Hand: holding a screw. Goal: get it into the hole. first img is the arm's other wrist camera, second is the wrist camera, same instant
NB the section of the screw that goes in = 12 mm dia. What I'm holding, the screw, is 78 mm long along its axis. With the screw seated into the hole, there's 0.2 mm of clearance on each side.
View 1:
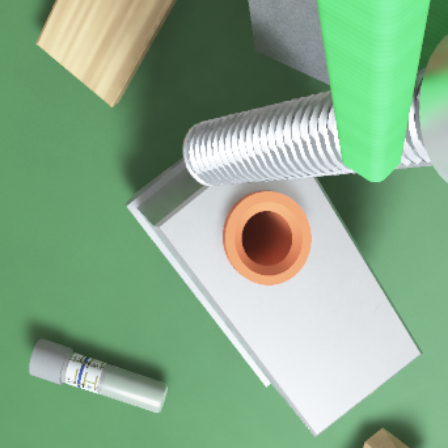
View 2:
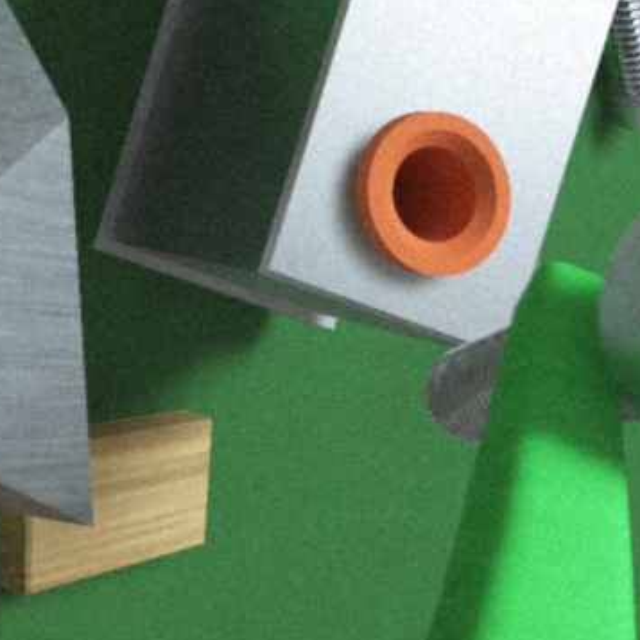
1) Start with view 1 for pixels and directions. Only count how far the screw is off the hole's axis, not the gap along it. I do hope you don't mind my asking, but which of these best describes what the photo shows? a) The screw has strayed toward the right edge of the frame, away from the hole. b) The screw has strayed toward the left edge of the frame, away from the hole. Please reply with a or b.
b
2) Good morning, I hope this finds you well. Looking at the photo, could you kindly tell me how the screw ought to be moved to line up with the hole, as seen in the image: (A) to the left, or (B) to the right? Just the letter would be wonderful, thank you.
B
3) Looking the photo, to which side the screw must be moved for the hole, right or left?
Right
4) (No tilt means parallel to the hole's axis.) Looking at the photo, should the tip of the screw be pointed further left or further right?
It should be pointed further right.
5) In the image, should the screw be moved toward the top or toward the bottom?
Bottom
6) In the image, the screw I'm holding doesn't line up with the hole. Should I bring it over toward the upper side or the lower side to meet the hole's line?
lower
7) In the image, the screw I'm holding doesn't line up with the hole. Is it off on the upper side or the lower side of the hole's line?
upper
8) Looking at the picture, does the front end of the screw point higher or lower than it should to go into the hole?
lower
